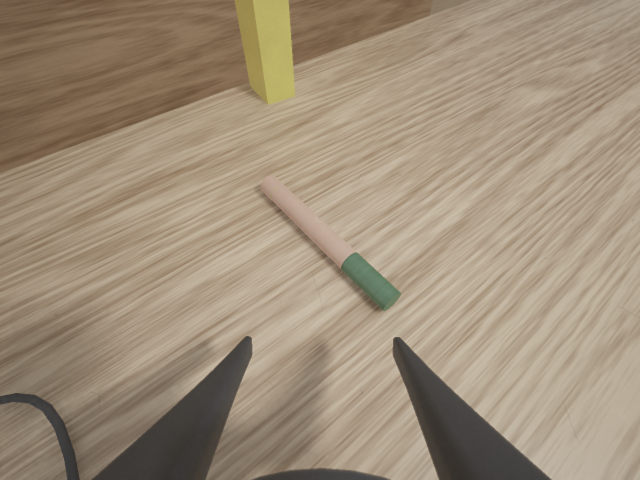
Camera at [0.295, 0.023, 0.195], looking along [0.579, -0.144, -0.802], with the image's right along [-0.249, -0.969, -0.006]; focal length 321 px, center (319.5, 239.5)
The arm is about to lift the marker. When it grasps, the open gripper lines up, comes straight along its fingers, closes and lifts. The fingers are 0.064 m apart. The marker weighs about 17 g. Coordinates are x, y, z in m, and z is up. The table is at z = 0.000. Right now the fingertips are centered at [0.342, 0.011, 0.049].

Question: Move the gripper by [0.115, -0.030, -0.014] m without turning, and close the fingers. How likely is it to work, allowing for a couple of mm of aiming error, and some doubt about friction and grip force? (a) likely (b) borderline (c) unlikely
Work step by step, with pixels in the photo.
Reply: Open fingertips: [277, 186] and [367, 186]
Their height above the table: 0.035 m
Way in: clear.
Between the pads: nothing. They close 0.020 m to the side of it.
Answer: c

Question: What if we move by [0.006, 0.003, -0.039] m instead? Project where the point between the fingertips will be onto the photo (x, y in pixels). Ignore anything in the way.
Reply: [315, 360]

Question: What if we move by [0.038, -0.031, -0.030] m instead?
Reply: [355, 288]
